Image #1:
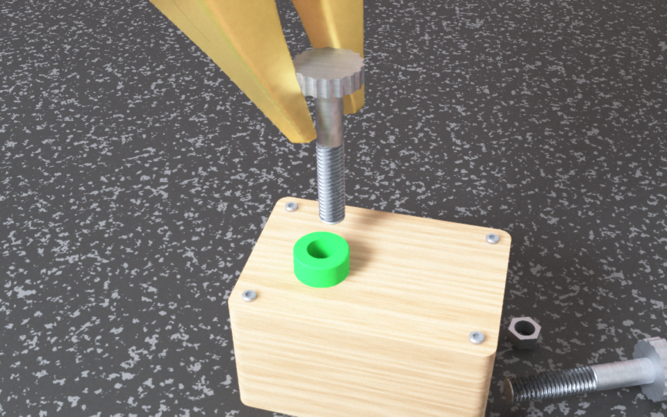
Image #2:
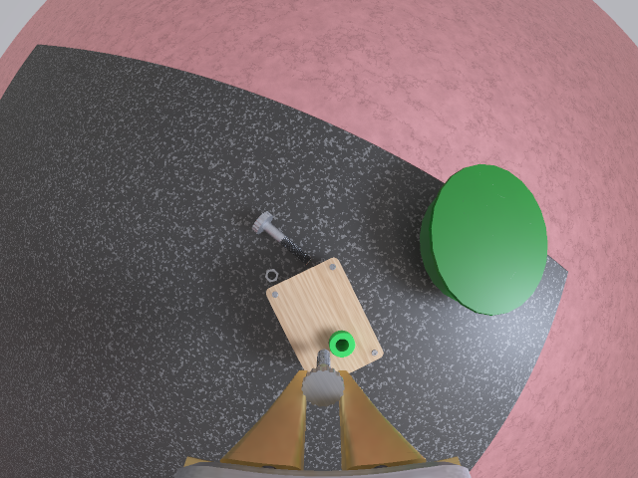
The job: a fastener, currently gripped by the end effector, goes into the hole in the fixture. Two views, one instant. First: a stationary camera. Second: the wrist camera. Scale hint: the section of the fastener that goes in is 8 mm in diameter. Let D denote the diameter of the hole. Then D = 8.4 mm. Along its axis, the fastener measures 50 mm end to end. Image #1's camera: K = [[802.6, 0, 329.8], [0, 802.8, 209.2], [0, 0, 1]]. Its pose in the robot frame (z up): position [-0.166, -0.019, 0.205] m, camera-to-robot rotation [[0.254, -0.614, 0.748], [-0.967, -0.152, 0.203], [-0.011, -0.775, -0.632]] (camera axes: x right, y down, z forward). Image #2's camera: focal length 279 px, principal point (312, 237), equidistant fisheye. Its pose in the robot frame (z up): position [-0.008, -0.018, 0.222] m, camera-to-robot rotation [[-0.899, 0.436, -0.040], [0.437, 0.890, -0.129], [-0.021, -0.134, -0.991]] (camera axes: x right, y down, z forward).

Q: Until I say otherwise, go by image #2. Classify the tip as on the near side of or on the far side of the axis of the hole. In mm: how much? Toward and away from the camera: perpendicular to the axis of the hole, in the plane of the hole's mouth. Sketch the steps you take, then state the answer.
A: Image #2: tip at (323, 354), hole at (342, 345)
Image #1: tip at (332, 217), hole at (321, 248)
Let g be the gap along the axis, d the offset away from image #2's camera, and s the offset to the right in image #2
s ≈ -12.4 mm
In image #2 it looks 2.1 mm out along the axis: 0.26 g + 0.96 d + 0.13 s = 2.1
In image #1 it looks 9.4 mm out along the axis: 0.74 g + 0.35 d - 0.57 s = 9.4
Solving: g = 1.5 mm, d = 3.5 mm
=> far side, 3.5 mm
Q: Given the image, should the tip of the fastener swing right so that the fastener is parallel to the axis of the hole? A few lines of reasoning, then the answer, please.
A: Tip at (323, 354)
50 mm back along its center line: (323, 388)
If it were straight, that would be at (325, 385)
The difference has a component of 3.4 px left
At about 2.25 px/mm, that's 3.4 / 2.25 = 1.5 mm
Its back end leans asin(1.5 / 50) = 2° that way, so its tip points right
=> no
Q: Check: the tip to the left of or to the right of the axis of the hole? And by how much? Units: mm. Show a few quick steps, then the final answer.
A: Tip at (323, 354), hole at (342, 345)
Gap along the axis ≈ 1.5 mm
Pushed straight in, it lands at (323, 354)
Its miss has a component of 20.0 px left
Scale that way ≈ 1.61 px/mm
Offset = 20.0 / 1.61 = 12.4 mm
=> left, 12.4 mm
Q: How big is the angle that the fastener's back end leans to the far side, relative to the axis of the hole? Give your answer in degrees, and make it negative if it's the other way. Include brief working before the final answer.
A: Tip at (323, 354)
50 mm back along its center line: (323, 388)
If it were straight, that would be at (325, 385)
The difference has a component of 3.2 px to the far side
At about 1.98 px/mm, that's 3.2 / 1.98 = 1.6 mm
Its back end leans asin(1.6 / 50) = 2° that way, so its tip points to the near side
=> 2
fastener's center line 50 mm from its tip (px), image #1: (327, 64)
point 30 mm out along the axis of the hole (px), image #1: (319, 164)
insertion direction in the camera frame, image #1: [0.01, 0.77, 0.63]
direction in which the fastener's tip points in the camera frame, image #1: [0.02, 0.80, 0.60]
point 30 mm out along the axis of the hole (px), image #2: (347, 359)
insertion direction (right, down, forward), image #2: [0.02, 0.13, 0.99]
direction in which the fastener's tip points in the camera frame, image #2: [0.04, 0.10, 0.99]
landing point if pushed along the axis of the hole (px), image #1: (332, 220)
